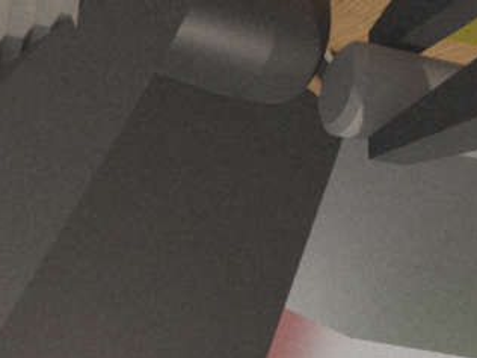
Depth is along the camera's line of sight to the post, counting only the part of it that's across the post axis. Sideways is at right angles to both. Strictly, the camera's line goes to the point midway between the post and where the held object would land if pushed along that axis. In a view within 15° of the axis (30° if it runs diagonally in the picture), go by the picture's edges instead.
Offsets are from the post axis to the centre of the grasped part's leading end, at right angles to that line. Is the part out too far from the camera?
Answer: Yes
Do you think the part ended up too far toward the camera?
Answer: No
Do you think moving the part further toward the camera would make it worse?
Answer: No
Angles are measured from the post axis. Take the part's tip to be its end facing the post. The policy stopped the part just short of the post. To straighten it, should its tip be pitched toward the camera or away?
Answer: Its tip should be pitched toward the camera.
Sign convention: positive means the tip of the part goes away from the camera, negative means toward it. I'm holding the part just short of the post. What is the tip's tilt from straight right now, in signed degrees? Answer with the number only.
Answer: 20.9
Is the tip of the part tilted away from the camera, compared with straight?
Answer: Yes
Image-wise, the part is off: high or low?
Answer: High
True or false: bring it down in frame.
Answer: True
